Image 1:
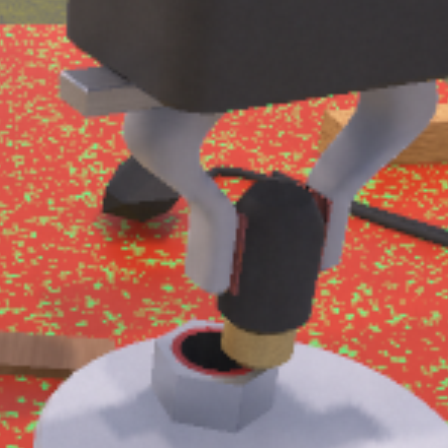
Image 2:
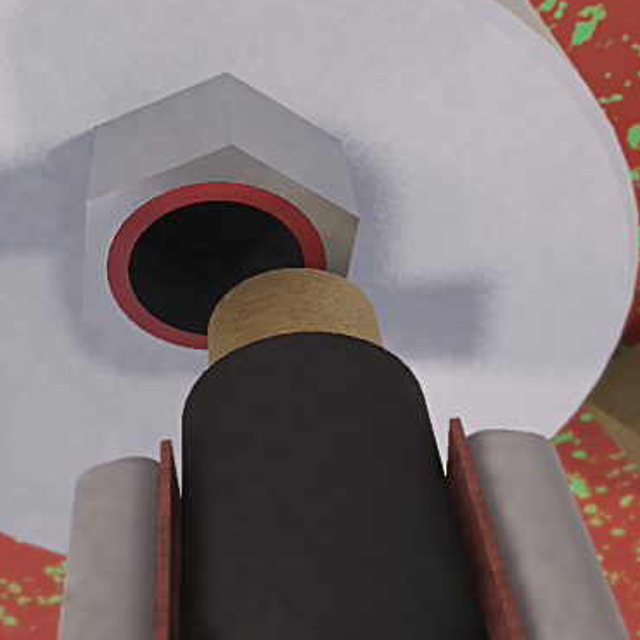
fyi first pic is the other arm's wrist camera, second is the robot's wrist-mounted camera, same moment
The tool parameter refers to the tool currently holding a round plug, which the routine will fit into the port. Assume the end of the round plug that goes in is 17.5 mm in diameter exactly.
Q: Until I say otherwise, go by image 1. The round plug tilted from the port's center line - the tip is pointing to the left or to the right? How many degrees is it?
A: 0°
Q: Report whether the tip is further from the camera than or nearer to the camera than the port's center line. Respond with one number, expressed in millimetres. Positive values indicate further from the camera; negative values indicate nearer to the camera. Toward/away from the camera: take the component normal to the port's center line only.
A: -0.6
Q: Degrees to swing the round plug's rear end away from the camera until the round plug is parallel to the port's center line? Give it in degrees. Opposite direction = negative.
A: 0
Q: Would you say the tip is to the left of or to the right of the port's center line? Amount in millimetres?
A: 9.6 mm right
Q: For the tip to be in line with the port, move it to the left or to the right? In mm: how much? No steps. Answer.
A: 9.6 mm left
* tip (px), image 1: (255, 356)
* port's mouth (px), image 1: (216, 350)
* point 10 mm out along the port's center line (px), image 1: (221, 316)
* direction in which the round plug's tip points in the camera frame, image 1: [-0.02, 0.87, 0.49]
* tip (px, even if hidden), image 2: (290, 314)
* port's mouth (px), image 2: (216, 270)
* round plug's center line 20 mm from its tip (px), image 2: (310, 474)
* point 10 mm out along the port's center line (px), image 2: (219, 341)
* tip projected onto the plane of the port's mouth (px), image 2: (289, 311)
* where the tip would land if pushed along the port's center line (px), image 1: (255, 358)
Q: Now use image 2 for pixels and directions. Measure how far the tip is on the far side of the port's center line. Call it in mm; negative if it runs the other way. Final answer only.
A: 6.3
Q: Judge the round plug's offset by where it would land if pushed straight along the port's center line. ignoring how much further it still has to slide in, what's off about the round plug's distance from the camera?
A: it's too far
